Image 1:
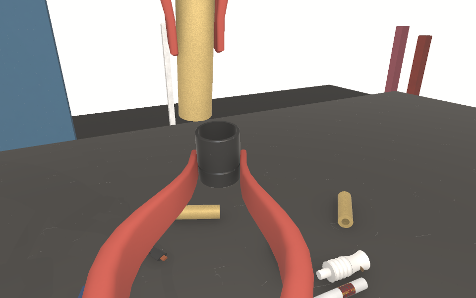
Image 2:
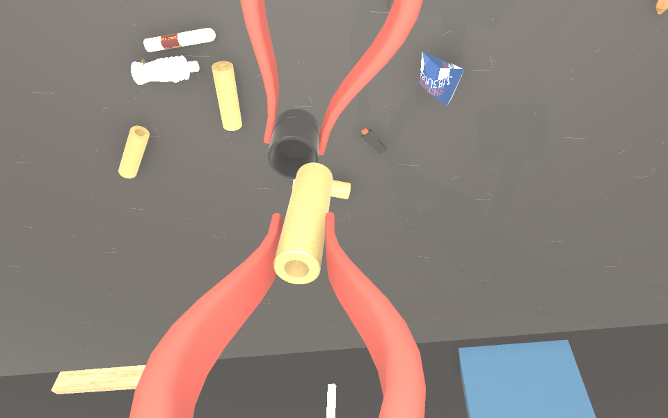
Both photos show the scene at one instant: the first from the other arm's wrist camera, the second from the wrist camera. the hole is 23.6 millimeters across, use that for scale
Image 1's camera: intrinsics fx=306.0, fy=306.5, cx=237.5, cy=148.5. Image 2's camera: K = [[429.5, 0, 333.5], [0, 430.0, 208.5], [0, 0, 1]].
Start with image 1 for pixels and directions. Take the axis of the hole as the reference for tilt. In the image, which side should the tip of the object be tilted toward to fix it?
Right
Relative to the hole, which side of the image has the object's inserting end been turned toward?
Left
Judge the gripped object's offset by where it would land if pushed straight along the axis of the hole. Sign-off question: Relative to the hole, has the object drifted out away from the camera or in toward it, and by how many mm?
Out away from the camera, 5.1 mm
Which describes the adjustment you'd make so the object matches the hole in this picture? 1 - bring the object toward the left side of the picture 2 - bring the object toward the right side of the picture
2
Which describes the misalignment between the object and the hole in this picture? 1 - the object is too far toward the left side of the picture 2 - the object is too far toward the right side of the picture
1
